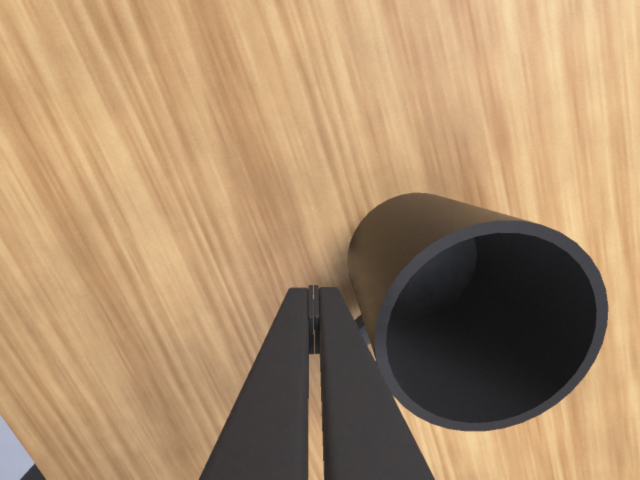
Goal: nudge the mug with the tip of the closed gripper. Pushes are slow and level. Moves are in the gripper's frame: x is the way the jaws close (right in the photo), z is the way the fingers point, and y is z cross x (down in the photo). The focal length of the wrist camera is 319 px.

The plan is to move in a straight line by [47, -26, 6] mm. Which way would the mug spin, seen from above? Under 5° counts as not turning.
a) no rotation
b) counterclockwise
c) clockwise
c

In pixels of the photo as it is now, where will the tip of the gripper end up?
[450, 229]

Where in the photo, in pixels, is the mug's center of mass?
[425, 291]

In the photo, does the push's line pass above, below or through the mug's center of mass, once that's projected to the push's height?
Above it
